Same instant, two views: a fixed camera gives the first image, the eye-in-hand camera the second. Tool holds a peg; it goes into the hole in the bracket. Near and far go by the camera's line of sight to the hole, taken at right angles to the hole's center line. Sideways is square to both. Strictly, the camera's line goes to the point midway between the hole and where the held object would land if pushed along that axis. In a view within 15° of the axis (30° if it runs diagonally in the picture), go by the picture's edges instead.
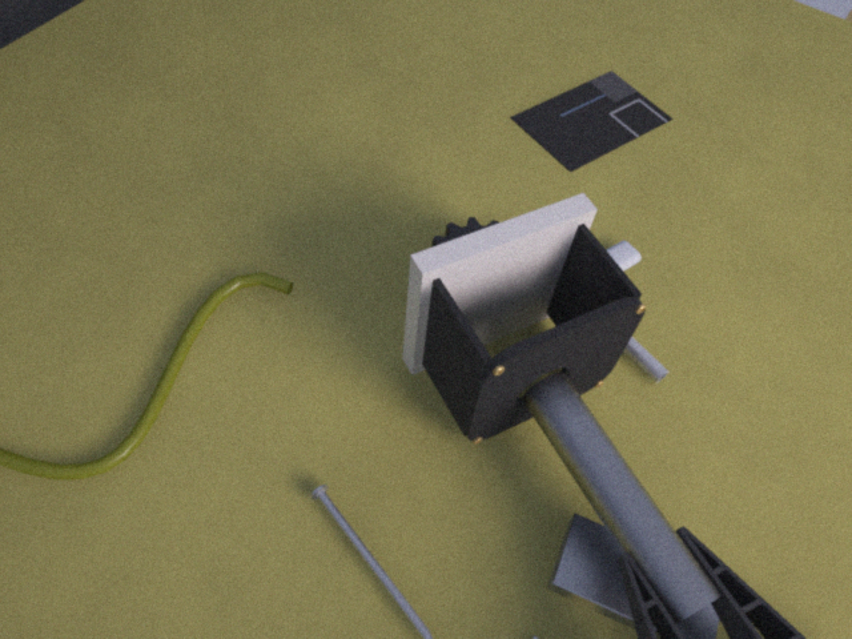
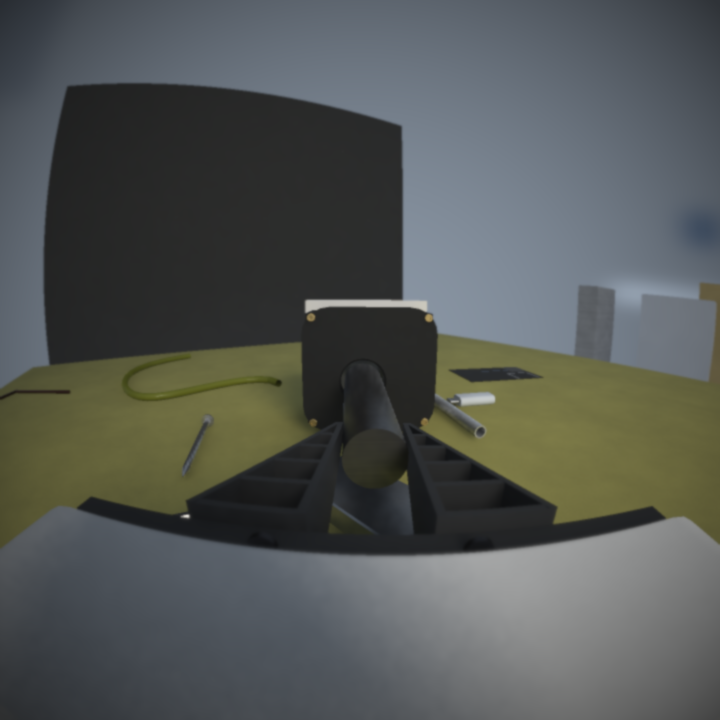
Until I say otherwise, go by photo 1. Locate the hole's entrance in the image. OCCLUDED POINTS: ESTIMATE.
(543, 387)

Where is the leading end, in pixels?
(543, 387)

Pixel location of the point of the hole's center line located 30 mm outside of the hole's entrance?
(585, 449)

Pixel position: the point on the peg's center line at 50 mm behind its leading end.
(616, 494)

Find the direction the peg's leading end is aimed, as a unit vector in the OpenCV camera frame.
[-0.46, -0.75, 0.47]

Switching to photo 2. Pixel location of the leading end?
(362, 381)

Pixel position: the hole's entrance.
(362, 382)

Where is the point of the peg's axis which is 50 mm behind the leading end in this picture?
(367, 410)

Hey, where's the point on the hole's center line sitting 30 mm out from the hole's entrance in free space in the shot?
(365, 397)

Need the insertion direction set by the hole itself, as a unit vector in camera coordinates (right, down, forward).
[-0.03, -0.18, 0.98]

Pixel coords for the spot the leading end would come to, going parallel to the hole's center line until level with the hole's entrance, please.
(362, 381)

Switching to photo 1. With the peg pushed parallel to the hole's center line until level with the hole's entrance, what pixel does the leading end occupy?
(543, 387)

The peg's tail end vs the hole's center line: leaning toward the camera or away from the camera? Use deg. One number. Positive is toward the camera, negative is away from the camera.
0

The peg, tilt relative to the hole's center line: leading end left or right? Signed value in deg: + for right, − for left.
0

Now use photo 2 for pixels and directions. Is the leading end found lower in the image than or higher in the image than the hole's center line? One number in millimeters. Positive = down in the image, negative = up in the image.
-0.2

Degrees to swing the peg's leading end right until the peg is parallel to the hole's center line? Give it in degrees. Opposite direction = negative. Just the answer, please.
0

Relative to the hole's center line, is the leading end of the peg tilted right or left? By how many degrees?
0 deg
